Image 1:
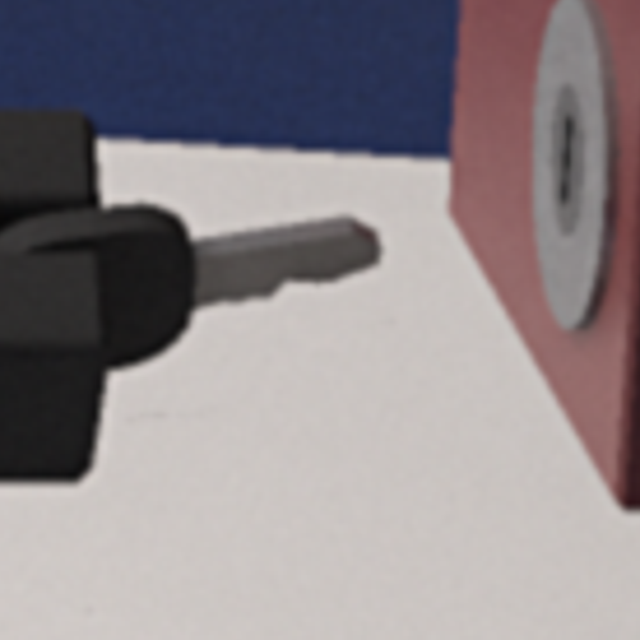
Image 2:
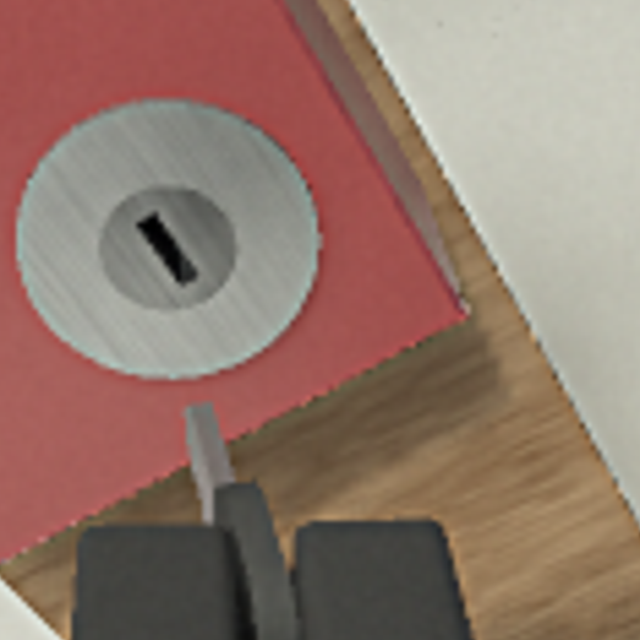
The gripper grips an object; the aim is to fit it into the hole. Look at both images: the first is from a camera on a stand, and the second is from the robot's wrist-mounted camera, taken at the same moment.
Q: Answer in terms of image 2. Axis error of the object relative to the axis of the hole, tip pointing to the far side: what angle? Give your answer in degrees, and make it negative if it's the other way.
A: -4
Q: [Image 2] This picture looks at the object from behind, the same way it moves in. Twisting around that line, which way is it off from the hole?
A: Clockwise.
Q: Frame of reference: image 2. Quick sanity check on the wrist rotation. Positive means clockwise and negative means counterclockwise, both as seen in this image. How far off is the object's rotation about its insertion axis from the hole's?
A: 32°
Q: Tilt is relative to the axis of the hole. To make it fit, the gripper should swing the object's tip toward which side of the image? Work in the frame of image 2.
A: Right
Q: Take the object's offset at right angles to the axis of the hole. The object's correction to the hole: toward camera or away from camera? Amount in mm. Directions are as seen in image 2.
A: Toward camera, 10.0 mm.
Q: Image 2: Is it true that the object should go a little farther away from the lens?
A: No
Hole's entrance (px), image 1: [567, 159]
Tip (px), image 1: [378, 247]
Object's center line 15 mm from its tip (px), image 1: [224, 271]
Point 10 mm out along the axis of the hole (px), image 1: [463, 158]
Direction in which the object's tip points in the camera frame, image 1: [0.96, -0.11, 0.26]
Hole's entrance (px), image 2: [168, 250]
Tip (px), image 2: [195, 419]
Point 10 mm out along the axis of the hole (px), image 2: [168, 296]
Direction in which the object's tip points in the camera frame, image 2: [-0.18, -0.67, 0.72]
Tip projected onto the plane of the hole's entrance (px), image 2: [192, 333]
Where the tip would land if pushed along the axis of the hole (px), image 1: [553, 248]
